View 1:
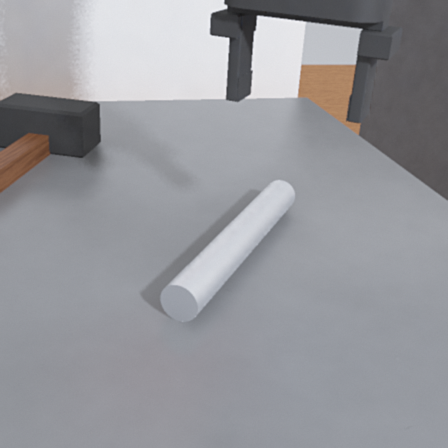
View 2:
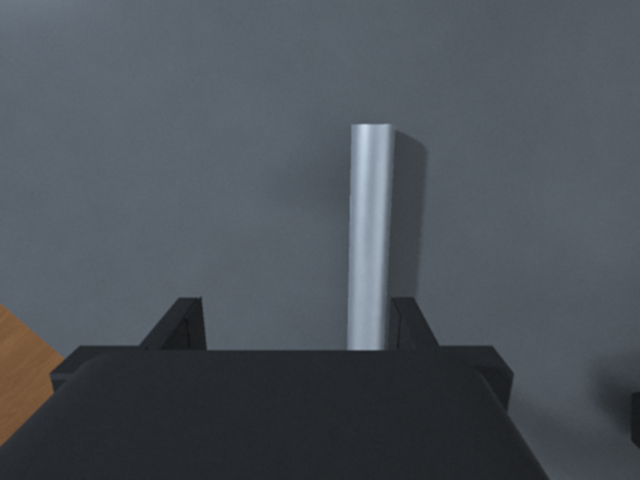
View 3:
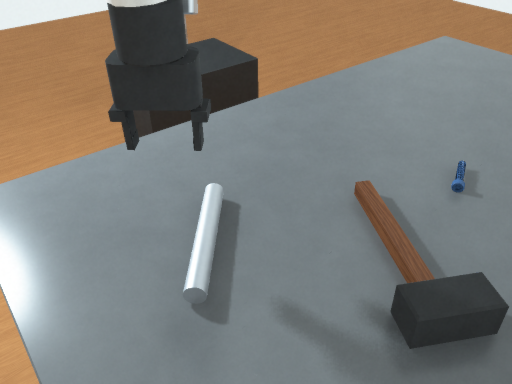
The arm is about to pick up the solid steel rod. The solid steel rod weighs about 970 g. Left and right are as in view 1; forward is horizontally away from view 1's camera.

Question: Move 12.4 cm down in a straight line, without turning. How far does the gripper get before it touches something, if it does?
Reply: About 10.9 cm
